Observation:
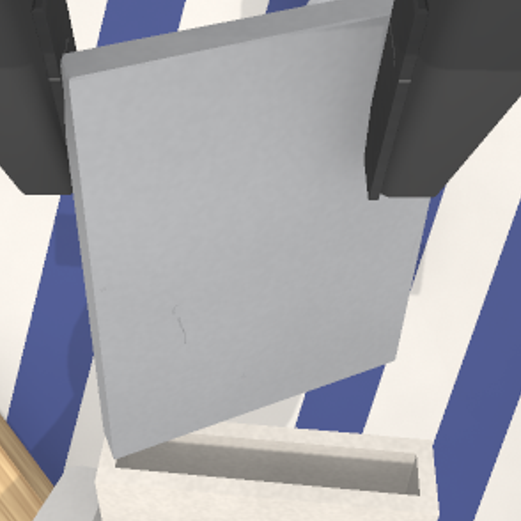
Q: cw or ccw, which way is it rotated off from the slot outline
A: ccw

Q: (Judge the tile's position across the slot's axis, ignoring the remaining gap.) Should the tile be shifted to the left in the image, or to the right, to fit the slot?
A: It should be shifted to the right.

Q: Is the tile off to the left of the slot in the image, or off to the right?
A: It's off to the left.

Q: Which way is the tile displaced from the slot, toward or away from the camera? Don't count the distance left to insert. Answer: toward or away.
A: away

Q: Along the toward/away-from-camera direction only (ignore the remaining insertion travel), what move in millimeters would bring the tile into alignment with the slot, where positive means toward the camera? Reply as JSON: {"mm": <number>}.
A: {"mm": 1.2}

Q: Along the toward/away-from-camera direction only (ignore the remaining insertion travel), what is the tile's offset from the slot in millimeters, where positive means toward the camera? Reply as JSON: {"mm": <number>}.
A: {"mm": -1.2}

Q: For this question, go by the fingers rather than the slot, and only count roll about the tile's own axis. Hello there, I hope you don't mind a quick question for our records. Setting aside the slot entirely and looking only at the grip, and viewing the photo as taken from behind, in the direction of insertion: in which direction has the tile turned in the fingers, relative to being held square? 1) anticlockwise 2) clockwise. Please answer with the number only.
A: 1

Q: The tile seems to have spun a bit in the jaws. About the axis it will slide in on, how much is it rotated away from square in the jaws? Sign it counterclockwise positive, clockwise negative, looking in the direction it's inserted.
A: 24°

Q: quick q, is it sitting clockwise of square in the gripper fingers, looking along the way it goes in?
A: no

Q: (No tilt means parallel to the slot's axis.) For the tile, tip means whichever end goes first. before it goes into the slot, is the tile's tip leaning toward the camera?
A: yes

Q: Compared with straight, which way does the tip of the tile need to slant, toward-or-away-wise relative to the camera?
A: Away from the camera
